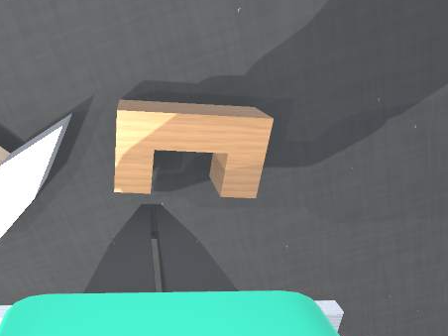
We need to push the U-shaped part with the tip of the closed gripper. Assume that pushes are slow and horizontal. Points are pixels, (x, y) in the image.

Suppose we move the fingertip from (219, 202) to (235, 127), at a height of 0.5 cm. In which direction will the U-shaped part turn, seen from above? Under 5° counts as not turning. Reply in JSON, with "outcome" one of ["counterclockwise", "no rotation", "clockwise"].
{"outcome": "counterclockwise"}
